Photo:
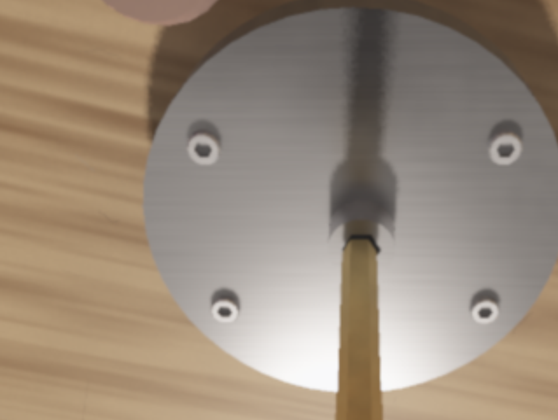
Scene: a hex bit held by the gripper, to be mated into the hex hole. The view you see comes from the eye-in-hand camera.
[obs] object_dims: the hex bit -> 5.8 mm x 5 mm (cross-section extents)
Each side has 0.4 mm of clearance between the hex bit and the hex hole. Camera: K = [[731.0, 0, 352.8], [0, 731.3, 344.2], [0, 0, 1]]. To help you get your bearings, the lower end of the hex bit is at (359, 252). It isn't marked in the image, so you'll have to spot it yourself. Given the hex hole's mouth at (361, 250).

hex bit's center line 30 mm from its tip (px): (359, 366)
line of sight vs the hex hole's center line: 30°
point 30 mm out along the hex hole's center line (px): (360, 362)
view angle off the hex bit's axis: 30°
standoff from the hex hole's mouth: 1.1 mm
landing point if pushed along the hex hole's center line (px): (359, 249)
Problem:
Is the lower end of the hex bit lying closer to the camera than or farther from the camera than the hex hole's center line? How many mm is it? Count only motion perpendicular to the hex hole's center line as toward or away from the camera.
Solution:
closer, 0.2 mm
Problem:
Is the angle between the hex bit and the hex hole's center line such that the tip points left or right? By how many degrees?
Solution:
0°
